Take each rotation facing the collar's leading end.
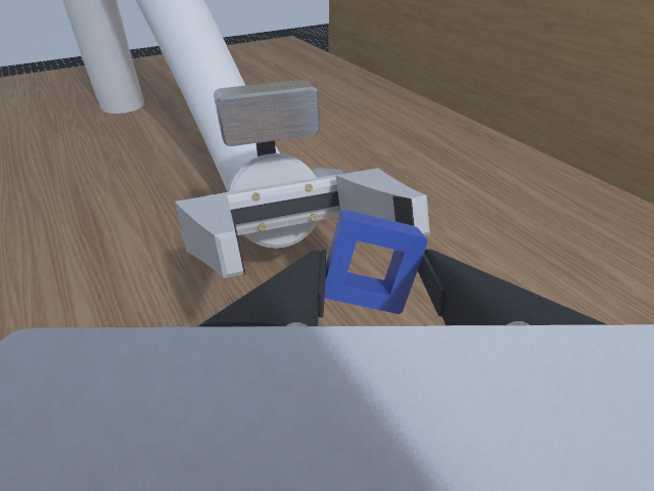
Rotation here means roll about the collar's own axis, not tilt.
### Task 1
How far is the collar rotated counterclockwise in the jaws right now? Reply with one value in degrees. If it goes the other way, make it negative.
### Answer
15
